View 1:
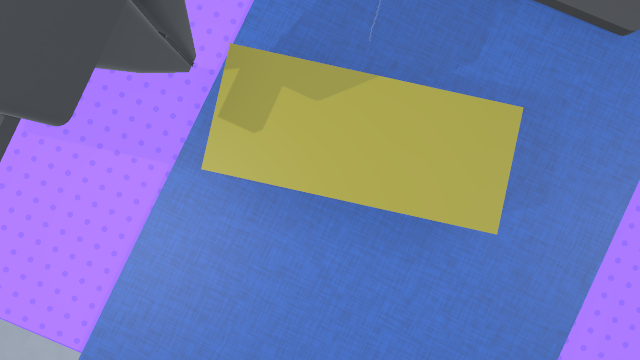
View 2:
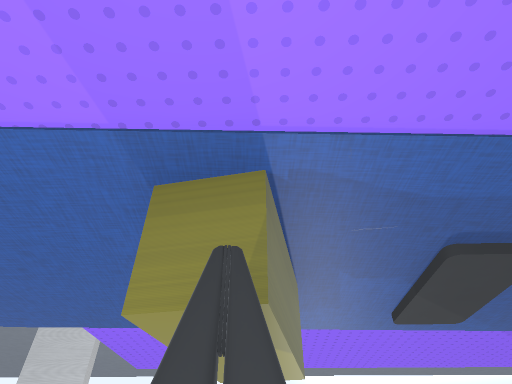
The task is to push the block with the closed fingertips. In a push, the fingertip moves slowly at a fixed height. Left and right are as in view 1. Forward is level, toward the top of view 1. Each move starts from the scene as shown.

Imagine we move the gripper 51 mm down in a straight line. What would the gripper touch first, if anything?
Nothing

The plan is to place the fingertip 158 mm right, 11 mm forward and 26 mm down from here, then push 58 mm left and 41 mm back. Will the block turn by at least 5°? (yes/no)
yes

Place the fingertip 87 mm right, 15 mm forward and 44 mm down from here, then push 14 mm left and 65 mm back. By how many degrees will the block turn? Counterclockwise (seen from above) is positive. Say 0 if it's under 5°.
37

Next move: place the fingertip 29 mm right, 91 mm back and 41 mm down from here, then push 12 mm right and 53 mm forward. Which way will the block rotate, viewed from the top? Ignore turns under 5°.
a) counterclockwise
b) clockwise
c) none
b

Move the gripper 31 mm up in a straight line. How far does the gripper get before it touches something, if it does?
All the way

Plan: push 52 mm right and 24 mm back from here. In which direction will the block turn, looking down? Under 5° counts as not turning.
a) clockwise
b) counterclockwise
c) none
c

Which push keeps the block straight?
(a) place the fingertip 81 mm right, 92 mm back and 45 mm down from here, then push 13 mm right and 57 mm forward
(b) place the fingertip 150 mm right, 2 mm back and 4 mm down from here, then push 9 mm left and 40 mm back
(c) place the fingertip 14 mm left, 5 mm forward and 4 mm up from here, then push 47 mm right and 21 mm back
(c)
